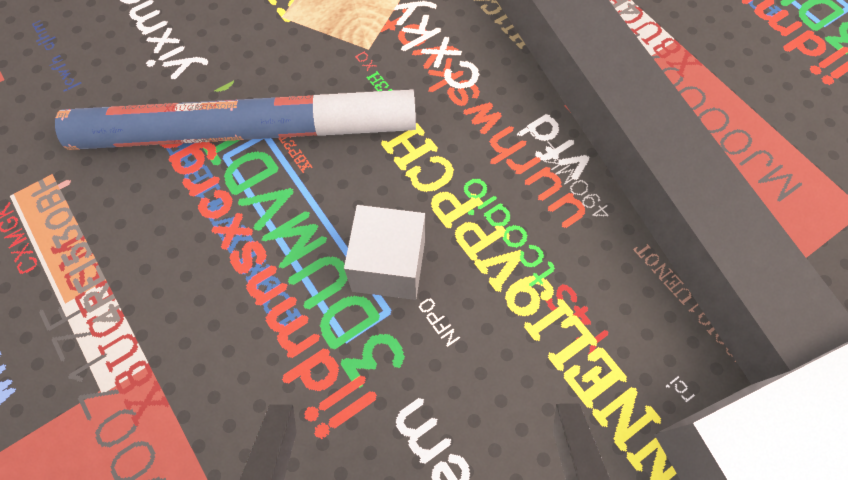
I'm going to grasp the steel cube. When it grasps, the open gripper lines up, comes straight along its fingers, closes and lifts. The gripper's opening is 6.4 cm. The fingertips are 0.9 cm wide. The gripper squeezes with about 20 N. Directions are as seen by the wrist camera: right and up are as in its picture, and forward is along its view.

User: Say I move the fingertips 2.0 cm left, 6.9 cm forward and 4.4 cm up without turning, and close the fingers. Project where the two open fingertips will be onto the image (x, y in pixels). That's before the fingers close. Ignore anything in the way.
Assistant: (280, 241) and (456, 241)

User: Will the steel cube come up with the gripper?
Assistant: Yes

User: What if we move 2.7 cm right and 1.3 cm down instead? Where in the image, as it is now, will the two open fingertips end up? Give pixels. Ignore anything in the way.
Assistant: (405, 471) and (664, 470)

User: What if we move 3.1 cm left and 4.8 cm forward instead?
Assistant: (231, 374) and (426, 374)

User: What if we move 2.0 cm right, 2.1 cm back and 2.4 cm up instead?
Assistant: (368, 336) and (672, 335)

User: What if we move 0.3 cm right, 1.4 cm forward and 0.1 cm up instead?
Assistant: (318, 401) and (554, 400)

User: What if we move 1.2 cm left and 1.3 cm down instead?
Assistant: (246, 472) and (505, 472)
